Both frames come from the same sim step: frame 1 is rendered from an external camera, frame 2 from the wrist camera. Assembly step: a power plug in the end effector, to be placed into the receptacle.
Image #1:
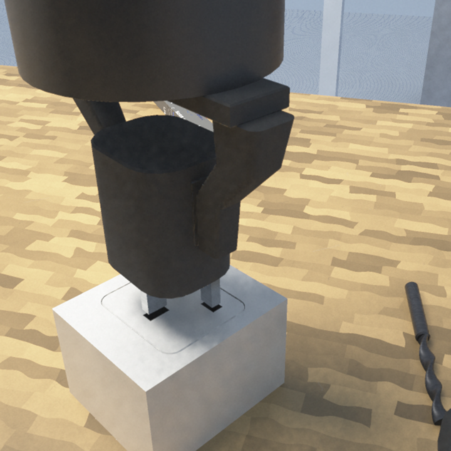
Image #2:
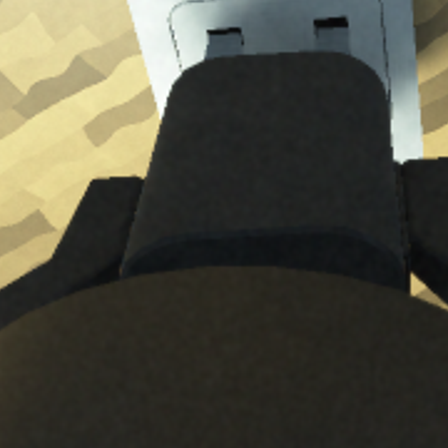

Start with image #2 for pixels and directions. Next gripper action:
Twist the power plug 3° anticlockwise, as seen from its tail end. Then guide it straight in.

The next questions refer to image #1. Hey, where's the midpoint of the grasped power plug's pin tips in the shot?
[171, 299]

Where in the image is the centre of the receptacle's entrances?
[172, 303]

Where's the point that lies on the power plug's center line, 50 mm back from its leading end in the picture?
[161, 177]

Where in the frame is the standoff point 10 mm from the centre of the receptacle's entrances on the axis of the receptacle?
[170, 281]

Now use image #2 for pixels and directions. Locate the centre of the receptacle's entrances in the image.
[285, 70]

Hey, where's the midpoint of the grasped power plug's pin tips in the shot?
[284, 76]

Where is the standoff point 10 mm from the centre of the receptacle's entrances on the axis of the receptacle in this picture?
[282, 98]

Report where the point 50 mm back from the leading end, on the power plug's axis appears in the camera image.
[271, 252]

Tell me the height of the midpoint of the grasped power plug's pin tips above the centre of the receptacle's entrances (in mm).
2.0 mm

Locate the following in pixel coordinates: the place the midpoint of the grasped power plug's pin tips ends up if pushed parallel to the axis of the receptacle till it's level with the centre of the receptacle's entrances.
[285, 71]

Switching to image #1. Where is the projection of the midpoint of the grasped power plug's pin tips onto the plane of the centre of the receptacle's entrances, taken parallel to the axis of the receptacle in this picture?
[172, 303]

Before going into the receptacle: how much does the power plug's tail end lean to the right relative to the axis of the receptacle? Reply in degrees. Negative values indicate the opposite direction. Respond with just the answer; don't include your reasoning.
0

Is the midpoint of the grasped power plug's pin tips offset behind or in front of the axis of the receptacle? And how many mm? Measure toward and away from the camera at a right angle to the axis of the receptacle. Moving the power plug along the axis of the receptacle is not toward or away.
in front, 0.1 mm

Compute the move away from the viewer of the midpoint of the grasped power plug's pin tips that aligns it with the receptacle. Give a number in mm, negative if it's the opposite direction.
0.1
